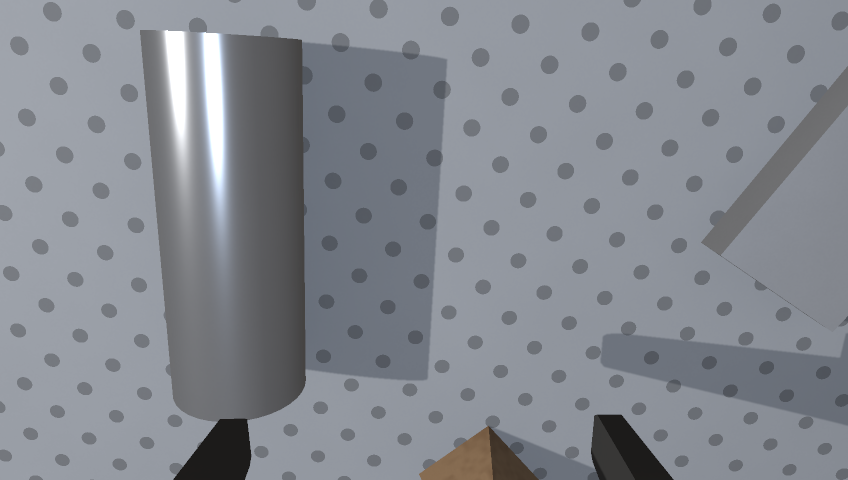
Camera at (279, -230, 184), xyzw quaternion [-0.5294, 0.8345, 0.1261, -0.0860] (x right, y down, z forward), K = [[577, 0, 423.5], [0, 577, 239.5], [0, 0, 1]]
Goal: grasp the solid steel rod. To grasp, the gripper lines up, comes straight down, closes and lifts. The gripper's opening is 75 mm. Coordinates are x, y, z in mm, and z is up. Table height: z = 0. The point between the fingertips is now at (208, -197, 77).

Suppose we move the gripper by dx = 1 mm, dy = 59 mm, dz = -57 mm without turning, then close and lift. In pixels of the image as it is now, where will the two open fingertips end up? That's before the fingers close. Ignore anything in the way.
(139, 390) and (370, 388)

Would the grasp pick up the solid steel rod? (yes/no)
no
